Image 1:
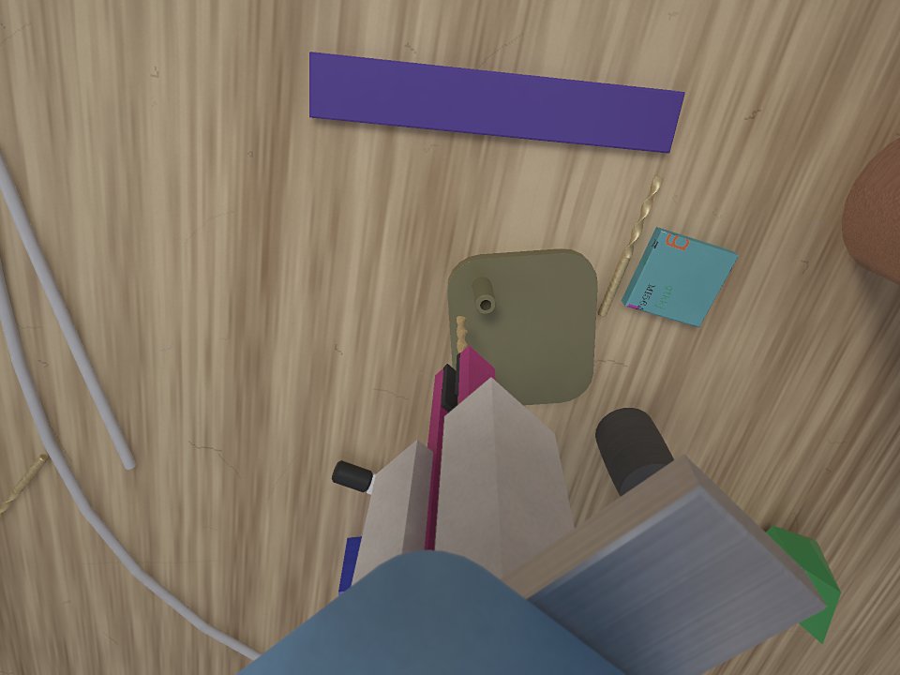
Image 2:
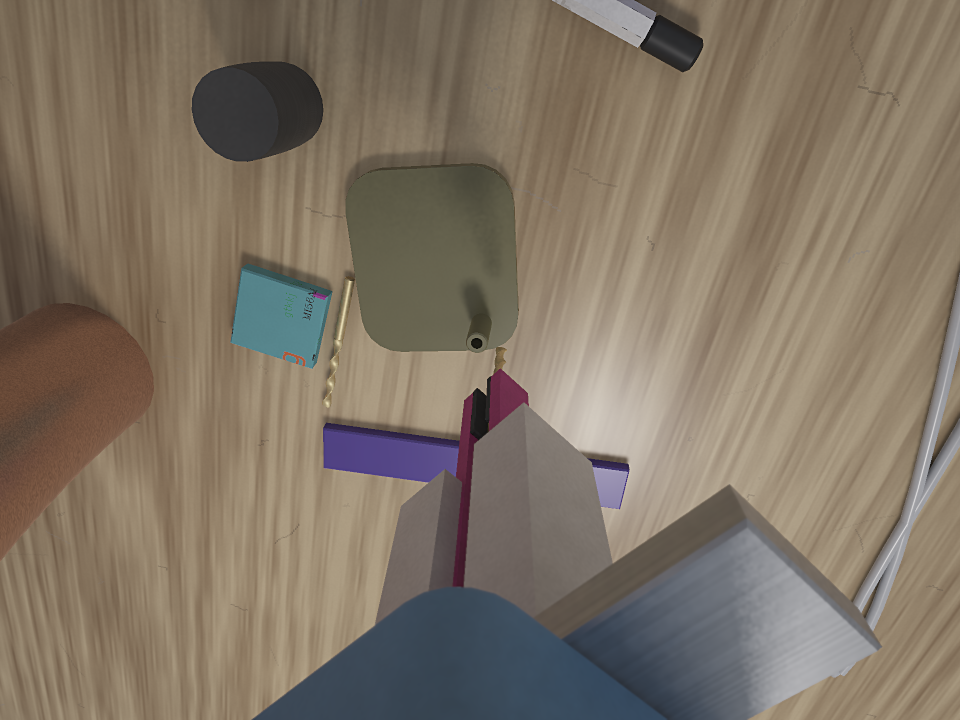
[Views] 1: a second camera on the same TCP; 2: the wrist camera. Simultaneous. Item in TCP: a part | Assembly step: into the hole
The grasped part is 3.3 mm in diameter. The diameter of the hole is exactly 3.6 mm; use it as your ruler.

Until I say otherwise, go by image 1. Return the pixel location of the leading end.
(461, 318)

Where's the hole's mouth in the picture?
(485, 305)

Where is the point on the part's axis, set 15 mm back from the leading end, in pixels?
(462, 341)

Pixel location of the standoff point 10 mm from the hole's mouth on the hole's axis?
(488, 318)

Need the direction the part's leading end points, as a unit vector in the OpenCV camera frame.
[0.00, -0.47, 0.88]

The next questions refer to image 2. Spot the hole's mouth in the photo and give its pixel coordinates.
(476, 343)

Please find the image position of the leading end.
(501, 349)

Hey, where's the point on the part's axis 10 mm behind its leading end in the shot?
(500, 363)

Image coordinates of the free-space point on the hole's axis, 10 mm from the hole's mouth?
(473, 357)

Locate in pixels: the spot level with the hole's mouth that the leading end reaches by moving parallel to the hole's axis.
(502, 340)

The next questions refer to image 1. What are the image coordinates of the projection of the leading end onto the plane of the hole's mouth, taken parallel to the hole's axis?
(460, 309)

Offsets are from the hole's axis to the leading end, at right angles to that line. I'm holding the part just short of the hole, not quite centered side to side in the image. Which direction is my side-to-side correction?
Rightward.

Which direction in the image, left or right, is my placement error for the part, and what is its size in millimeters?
Left, 8.1 mm

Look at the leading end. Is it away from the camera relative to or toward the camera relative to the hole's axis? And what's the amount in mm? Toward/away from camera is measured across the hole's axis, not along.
Away, 0.2 mm

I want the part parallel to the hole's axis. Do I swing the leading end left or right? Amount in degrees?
Left, 2 deg

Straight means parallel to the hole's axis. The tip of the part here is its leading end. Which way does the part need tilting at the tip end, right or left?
Left

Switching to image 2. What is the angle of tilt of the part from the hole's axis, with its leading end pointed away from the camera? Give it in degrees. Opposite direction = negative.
2
